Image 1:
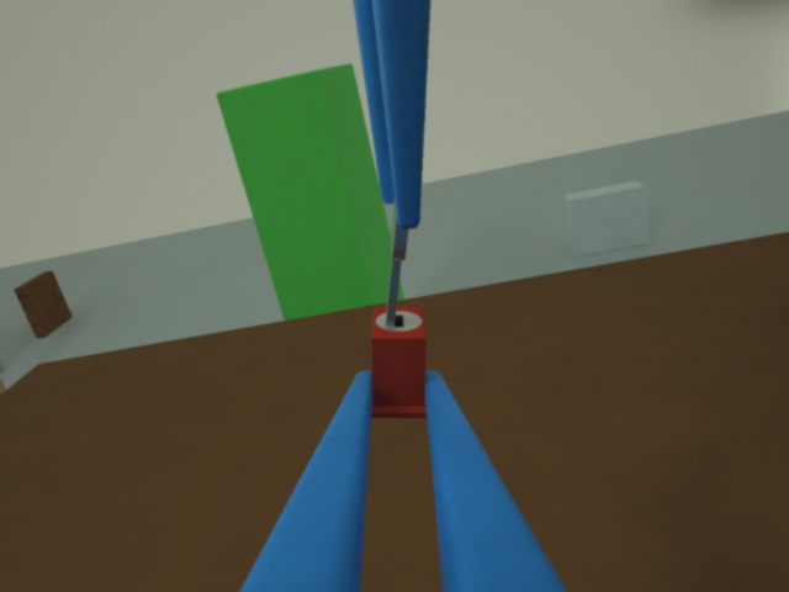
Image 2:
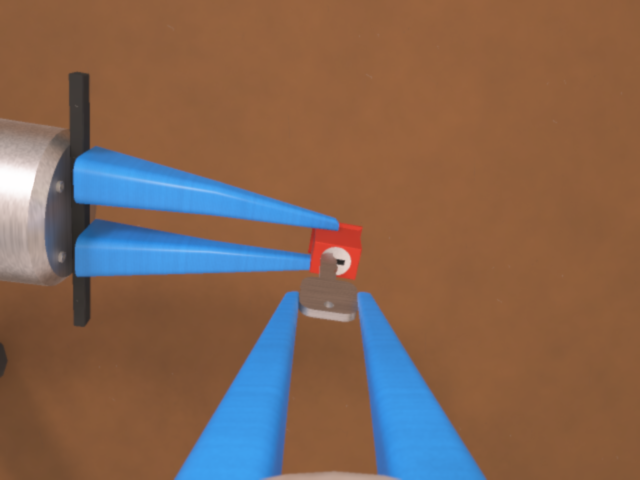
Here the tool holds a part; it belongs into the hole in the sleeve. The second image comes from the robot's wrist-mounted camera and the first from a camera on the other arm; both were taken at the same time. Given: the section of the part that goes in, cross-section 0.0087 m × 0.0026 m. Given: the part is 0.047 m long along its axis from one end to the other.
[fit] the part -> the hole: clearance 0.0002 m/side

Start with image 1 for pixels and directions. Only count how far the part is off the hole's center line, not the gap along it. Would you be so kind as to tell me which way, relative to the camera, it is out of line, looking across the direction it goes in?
Toward the camera
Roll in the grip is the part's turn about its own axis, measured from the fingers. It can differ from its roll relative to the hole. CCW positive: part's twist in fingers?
-8°
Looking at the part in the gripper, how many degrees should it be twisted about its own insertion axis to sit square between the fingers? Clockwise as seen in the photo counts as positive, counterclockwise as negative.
-8°
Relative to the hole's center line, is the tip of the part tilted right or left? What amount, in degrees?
left, 6°
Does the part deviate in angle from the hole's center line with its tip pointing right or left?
left
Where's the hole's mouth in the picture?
(398, 321)
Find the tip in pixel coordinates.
(389, 323)
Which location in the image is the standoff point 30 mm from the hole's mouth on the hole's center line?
(399, 229)
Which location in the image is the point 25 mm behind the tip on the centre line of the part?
(397, 247)
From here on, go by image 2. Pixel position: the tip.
(329, 255)
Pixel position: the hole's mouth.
(335, 261)
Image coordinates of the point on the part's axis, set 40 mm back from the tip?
(328, 304)
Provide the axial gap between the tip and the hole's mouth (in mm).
1 mm
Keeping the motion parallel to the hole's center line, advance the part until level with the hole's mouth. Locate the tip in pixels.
(329, 254)
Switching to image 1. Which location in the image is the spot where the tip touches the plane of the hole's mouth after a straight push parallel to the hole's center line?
(389, 325)
